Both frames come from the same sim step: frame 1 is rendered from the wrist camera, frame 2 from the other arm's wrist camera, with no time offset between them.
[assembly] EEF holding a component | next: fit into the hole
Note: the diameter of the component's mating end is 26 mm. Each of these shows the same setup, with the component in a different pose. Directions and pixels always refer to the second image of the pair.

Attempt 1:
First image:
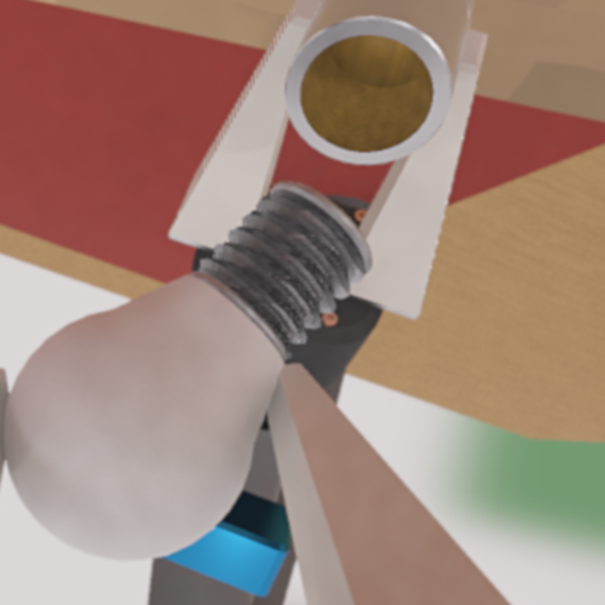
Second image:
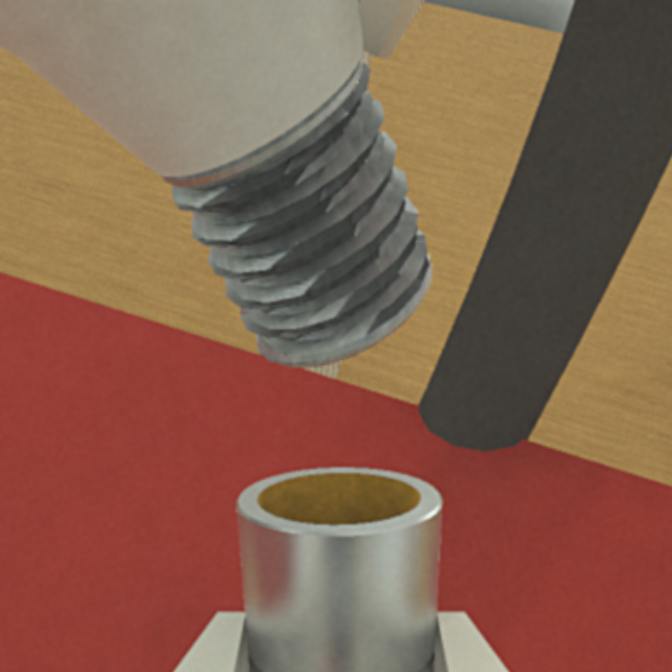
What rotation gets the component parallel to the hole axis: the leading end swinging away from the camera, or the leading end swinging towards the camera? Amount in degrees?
26.1° towards
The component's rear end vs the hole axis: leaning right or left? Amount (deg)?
22.3° left
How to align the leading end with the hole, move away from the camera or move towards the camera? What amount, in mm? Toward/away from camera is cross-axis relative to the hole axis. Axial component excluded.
9.6 mm away
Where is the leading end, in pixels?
(344, 306)
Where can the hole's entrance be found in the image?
(339, 496)

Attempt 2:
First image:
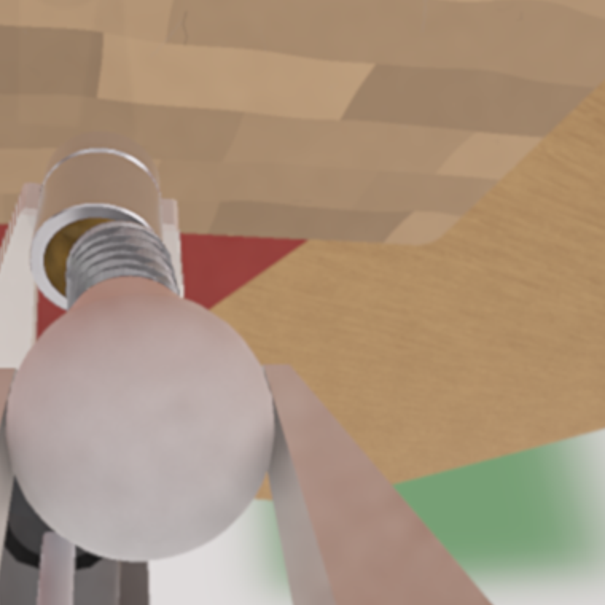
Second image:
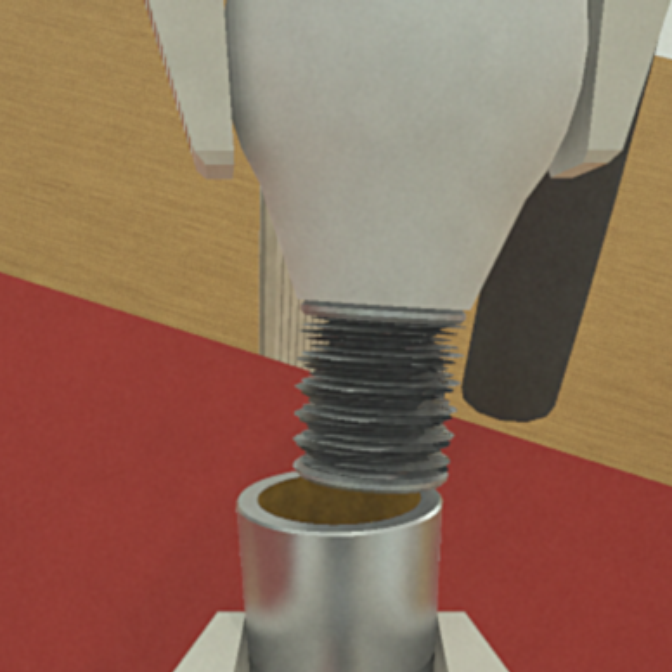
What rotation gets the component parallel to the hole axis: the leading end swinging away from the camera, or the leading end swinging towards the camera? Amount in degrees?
4.4° away
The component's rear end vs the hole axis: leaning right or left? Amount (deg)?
4.1° right
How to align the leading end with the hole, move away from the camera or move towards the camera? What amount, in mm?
2.3 mm towards
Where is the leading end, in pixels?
(370, 475)
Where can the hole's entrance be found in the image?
(339, 496)

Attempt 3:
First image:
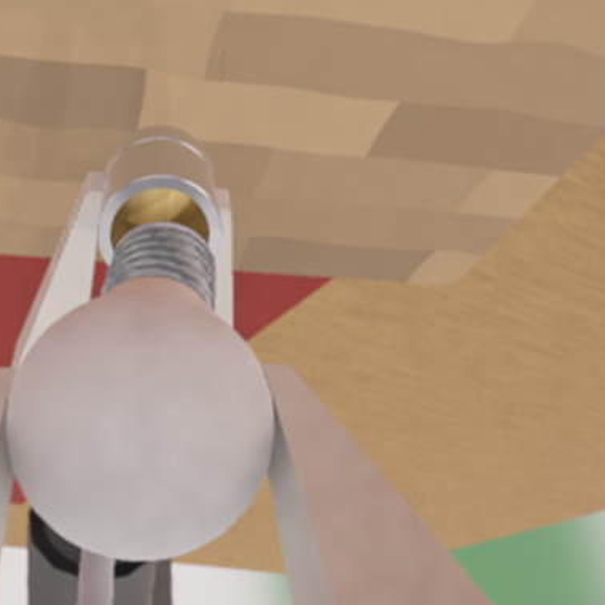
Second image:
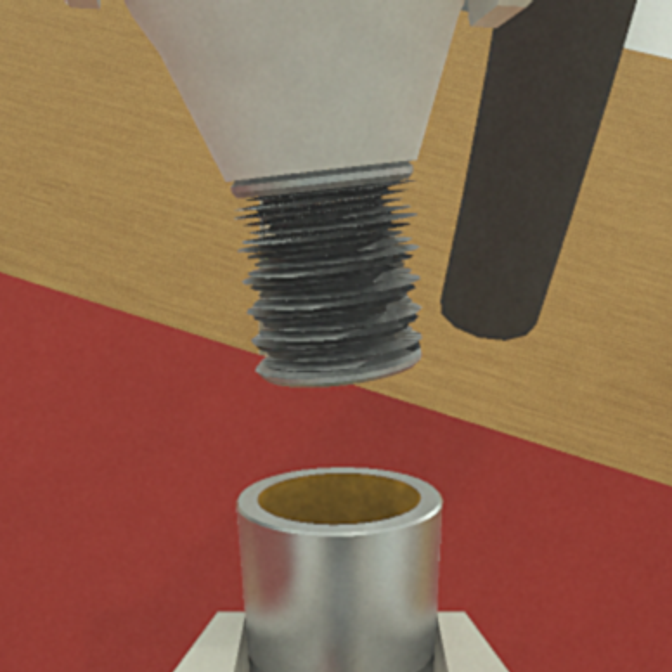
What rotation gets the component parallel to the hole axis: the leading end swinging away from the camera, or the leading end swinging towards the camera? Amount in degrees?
2.7° towards
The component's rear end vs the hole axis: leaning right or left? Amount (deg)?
5.0° left
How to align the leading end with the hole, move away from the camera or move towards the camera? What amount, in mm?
1.9 mm towards
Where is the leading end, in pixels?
(339, 367)
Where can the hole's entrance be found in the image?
(339, 496)

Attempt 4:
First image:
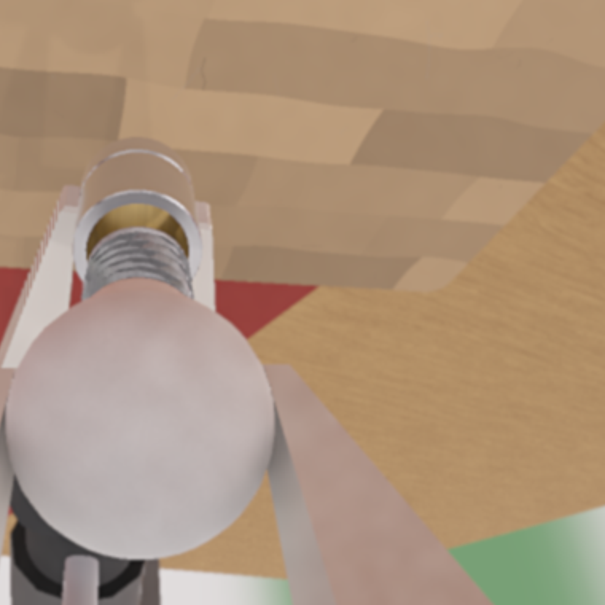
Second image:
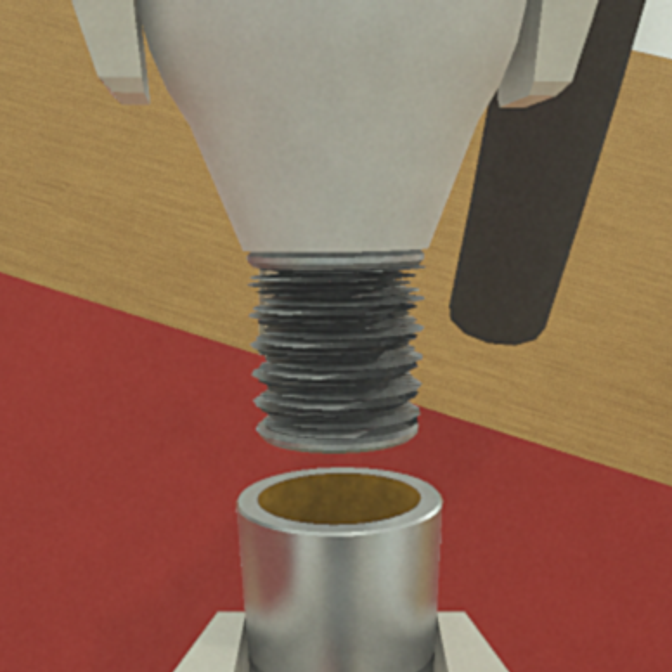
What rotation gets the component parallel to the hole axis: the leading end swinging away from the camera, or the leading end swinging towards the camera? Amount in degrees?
0.0°
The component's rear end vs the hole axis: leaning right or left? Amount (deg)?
0.0°
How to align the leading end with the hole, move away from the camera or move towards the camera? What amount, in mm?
0.0 mm
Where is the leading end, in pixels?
(338, 433)
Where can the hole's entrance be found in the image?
(339, 496)

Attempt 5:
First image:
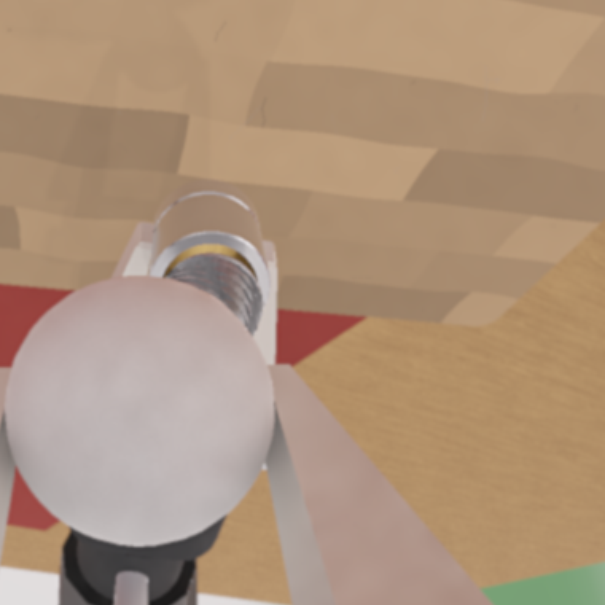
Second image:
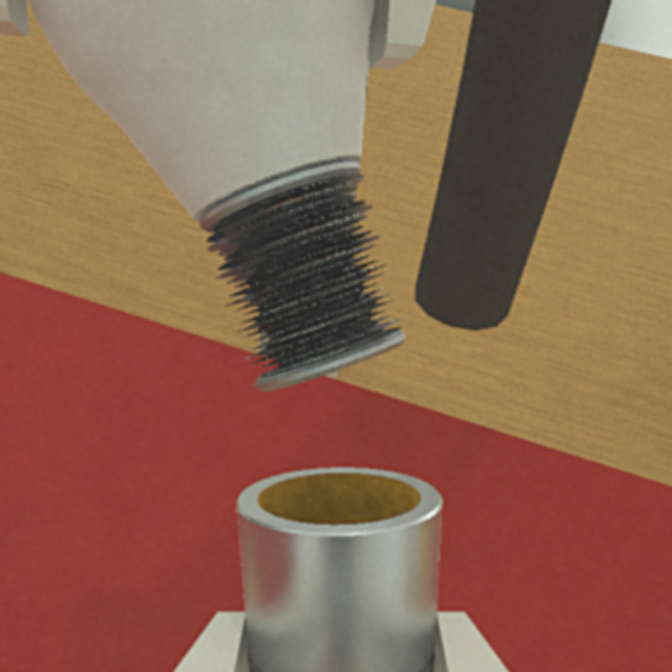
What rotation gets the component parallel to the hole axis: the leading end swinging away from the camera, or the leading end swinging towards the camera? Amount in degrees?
5.3° away
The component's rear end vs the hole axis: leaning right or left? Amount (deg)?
17.0° left
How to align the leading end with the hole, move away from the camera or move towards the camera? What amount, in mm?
7.0 mm towards
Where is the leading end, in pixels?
(331, 366)
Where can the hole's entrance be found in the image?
(339, 496)
